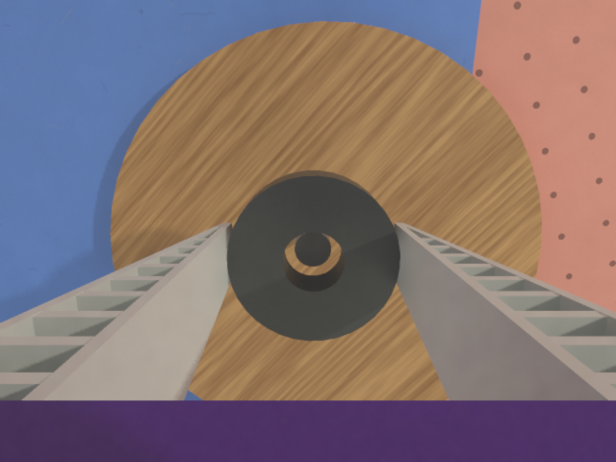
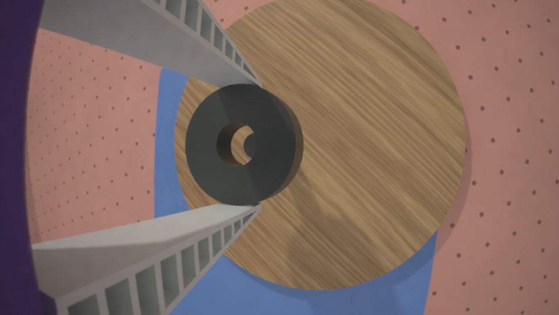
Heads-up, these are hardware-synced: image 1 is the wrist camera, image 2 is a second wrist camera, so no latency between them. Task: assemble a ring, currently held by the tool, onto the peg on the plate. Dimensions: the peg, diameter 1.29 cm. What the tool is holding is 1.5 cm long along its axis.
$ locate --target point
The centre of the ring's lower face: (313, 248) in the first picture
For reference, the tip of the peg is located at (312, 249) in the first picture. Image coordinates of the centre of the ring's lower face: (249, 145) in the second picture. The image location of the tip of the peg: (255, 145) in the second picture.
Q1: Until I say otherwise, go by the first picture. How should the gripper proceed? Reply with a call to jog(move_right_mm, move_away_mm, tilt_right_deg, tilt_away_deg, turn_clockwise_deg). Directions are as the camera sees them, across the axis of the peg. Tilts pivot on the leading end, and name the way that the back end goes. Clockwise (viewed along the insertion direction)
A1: jog(0.0, 1.5, 0, 0, 0)
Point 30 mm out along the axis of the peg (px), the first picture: (314, 280)
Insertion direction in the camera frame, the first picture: [0.00, -0.25, 0.97]
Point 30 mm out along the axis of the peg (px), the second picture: (227, 143)
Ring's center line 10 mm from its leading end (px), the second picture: (240, 144)
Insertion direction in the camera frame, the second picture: [0.30, 0.00, 0.95]
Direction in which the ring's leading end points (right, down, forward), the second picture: [0.30, 0.00, 0.95]
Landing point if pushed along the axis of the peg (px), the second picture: (252, 145)
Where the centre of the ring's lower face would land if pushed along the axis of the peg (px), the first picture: (312, 245)
